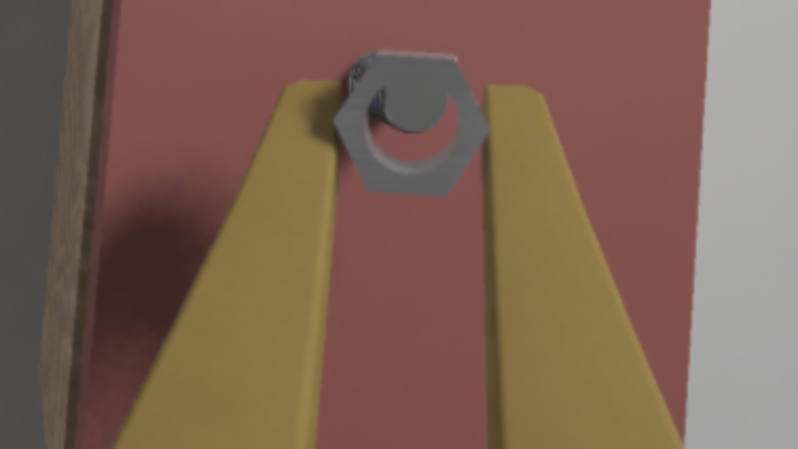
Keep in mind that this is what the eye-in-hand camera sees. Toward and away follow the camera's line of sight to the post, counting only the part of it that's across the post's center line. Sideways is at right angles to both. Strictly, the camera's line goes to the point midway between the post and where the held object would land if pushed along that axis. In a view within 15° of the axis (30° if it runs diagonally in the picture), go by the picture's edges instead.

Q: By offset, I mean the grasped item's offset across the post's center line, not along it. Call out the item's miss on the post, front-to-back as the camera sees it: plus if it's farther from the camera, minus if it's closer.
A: -3.1 mm

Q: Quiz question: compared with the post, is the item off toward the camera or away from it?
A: Toward it

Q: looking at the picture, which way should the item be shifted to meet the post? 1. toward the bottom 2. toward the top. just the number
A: 2

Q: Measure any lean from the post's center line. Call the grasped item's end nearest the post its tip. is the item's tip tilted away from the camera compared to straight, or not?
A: yes

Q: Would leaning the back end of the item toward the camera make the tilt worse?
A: Yes

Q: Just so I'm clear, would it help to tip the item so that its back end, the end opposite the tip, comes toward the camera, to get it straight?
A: No
